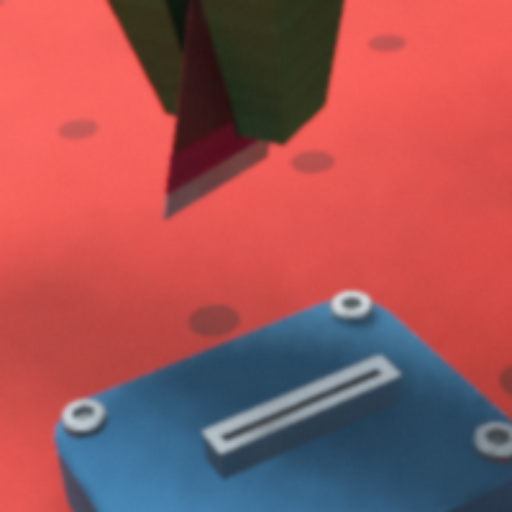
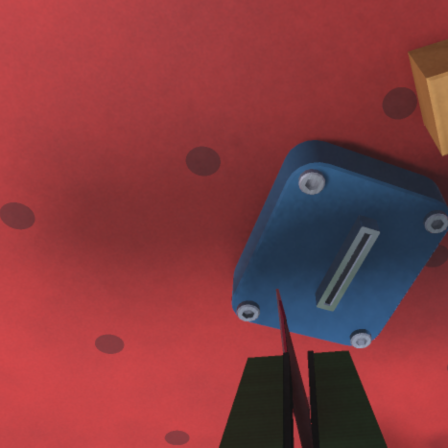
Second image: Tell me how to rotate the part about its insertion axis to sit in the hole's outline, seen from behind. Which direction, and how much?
Clockwise, 26 degrees
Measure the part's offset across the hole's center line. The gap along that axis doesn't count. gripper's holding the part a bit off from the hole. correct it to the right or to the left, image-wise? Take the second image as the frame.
to the right
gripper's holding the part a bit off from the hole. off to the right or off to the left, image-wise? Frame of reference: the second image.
to the left
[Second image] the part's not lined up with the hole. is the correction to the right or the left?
to the right
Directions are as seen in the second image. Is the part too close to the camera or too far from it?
Too close
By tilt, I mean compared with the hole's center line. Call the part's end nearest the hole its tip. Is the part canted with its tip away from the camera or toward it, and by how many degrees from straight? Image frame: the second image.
Tip away from the camera, 8°
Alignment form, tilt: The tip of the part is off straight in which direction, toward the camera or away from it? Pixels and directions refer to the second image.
The tip is off straight by 8° away from the camera.
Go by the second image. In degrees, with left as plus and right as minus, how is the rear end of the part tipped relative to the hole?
-9°
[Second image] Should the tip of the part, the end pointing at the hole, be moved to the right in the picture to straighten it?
Yes
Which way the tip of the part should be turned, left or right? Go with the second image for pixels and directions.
It should be turned to the right.
